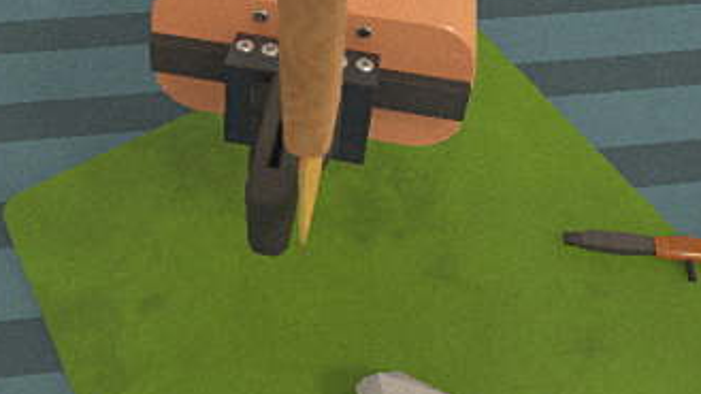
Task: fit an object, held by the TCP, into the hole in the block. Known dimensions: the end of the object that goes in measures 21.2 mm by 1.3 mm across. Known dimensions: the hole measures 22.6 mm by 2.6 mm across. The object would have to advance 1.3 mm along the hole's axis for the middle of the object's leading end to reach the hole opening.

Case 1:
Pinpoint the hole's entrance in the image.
(281, 130)
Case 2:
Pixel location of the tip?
(311, 210)
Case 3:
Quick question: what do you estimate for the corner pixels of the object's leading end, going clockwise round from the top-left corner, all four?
(317, 176), (319, 177), (305, 245), (302, 244)
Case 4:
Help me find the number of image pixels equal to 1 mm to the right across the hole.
3.7
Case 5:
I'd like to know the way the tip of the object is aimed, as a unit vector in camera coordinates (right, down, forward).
[-0.01, 0.56, 0.83]
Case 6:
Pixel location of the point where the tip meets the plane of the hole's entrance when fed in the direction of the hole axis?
(311, 212)
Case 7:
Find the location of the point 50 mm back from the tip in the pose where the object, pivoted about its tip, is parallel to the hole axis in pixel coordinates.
(319, 92)
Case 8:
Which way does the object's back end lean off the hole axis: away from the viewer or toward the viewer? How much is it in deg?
Toward, 7°
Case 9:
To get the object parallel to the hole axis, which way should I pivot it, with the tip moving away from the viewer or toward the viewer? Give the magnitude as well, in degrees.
Toward, 7°
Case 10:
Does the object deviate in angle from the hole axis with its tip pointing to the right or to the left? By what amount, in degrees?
Right, 1°
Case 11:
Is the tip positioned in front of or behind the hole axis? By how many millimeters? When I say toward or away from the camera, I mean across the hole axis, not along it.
In front, 24.0 mm
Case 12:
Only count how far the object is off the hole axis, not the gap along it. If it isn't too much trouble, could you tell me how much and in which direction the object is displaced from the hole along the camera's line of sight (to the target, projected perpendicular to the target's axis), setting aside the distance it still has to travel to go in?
24.0 mm toward the camera
